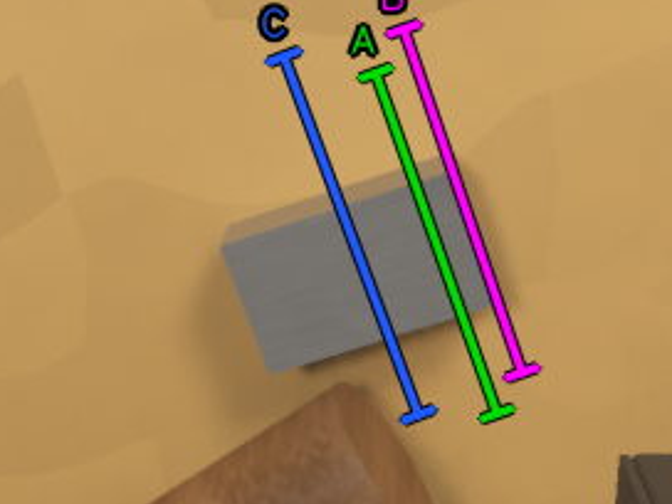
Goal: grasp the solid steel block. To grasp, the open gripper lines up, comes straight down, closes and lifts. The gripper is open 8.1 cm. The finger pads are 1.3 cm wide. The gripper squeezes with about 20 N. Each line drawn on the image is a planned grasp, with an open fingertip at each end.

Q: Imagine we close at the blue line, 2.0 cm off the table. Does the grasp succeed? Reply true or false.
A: false
